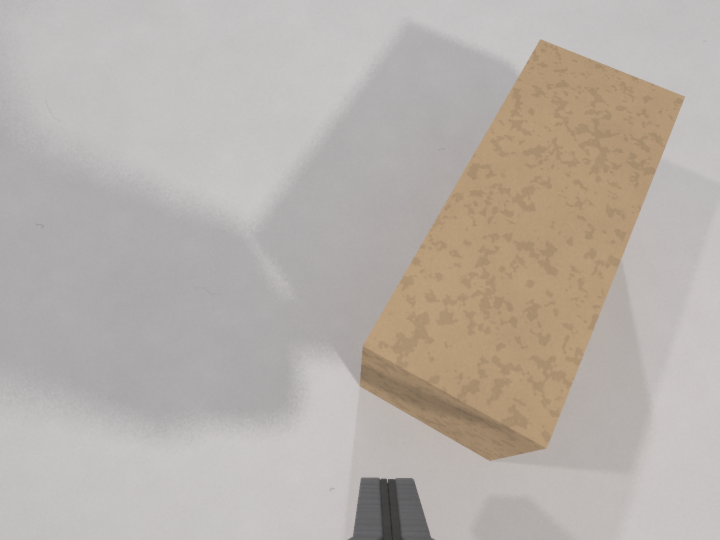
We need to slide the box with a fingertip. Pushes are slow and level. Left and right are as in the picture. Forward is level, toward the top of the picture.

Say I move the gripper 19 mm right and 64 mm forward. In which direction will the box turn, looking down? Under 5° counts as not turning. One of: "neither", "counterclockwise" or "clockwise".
clockwise

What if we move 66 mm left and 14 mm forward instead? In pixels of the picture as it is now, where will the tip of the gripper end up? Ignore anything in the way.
(163, 451)

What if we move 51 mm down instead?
(378, 499)

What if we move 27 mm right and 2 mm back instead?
(480, 509)
